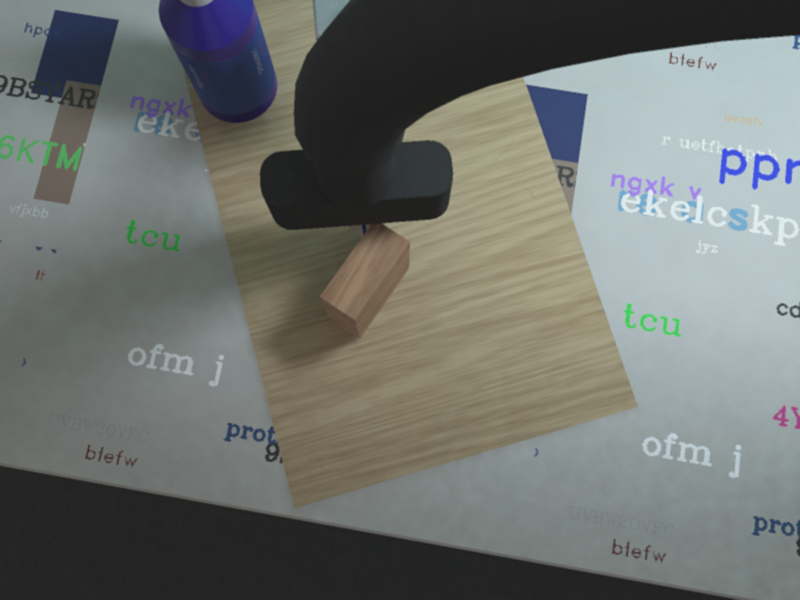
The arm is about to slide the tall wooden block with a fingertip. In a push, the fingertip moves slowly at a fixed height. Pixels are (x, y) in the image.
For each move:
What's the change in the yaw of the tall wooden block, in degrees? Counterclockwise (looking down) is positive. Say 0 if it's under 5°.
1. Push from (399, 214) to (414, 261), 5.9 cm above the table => -25
